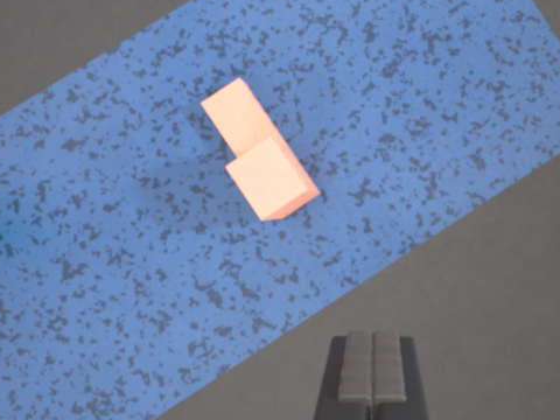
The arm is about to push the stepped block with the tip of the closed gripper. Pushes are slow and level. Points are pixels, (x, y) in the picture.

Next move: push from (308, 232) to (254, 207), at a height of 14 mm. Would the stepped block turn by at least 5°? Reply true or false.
true
